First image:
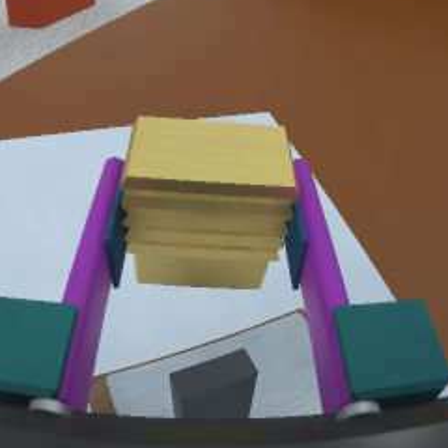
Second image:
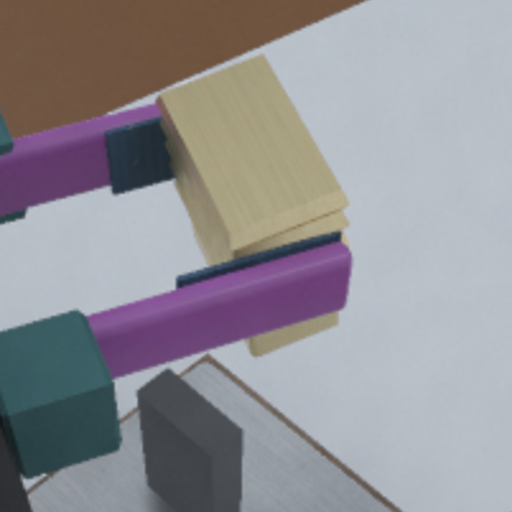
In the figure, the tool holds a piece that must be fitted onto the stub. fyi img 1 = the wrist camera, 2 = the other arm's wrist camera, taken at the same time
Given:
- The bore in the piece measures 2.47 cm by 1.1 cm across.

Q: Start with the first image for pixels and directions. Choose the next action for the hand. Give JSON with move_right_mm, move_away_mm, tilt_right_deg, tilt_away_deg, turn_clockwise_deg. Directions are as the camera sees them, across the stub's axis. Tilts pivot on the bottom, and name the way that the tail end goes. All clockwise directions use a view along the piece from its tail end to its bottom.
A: {"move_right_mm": 4.2, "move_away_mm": -17.5, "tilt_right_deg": -4, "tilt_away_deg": 8, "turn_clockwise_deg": -23}
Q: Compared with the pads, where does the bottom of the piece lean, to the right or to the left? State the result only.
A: left
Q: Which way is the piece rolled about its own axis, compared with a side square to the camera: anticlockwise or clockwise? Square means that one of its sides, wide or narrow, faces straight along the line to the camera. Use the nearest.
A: anticlockwise
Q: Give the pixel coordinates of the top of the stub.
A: [213, 373]
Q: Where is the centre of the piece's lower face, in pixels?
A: [199, 259]
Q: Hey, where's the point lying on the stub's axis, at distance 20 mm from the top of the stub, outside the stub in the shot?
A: [215, 333]
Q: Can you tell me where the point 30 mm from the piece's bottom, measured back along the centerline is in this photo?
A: [209, 175]
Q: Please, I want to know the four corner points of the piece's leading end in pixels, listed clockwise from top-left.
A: [142, 228], [257, 235], [261, 290], [134, 283]
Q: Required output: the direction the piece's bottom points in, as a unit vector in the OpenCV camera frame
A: [-0.08, 0.76, 0.65]
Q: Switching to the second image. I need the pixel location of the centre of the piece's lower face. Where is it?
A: [264, 278]
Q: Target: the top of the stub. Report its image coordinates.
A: [189, 410]
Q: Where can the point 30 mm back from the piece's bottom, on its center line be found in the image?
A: [251, 170]
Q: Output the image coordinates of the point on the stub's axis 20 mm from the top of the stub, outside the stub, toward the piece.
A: [186, 348]
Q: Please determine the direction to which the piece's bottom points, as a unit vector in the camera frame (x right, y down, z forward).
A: [0.12, 0.41, 0.90]
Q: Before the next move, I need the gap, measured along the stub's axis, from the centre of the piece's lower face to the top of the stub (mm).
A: 28 mm
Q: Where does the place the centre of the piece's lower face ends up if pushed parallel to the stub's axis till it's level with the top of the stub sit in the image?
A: [260, 371]
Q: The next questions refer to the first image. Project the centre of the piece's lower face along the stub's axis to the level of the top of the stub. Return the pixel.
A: [199, 323]
